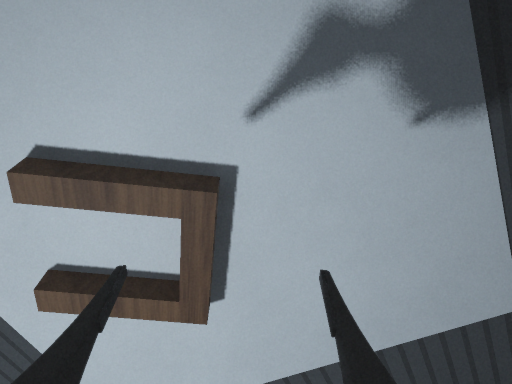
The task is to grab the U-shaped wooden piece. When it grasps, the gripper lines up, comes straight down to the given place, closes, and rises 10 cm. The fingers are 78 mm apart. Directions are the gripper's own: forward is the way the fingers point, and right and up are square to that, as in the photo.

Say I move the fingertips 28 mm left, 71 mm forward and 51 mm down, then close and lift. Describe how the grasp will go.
It's held firmly, and lifts cleanly.
